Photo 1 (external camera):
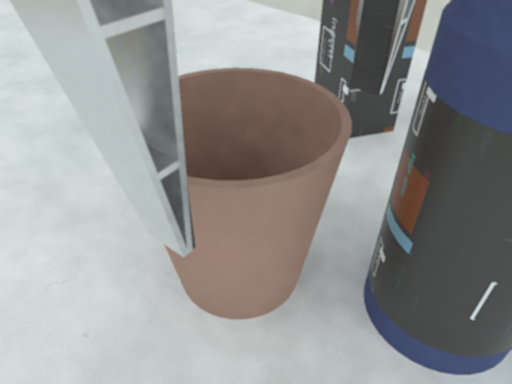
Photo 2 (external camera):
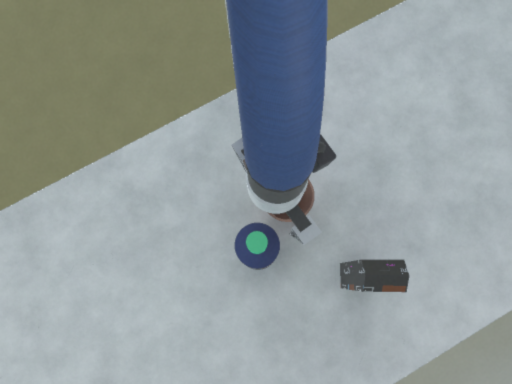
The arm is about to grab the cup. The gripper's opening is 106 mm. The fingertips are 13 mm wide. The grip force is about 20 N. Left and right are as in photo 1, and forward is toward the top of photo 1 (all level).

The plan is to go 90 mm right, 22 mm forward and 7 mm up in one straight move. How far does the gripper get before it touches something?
About 80 mm
